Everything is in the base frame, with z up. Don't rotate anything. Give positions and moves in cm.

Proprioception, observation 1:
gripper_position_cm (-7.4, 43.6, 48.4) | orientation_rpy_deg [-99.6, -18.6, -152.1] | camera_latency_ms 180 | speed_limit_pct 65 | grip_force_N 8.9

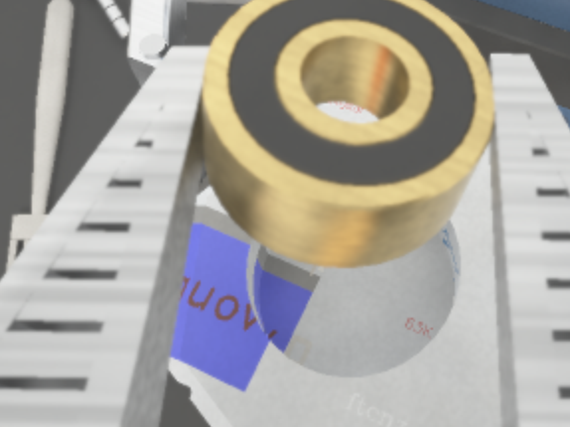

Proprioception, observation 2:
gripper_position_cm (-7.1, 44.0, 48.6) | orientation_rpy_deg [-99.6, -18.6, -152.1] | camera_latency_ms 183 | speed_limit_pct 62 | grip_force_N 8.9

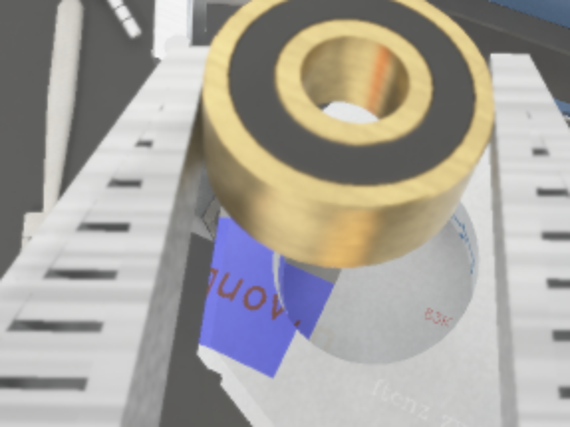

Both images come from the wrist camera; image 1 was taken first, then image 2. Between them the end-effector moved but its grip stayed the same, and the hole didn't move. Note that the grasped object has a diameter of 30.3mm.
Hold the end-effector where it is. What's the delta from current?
(0.0, 0.0, 0.0)
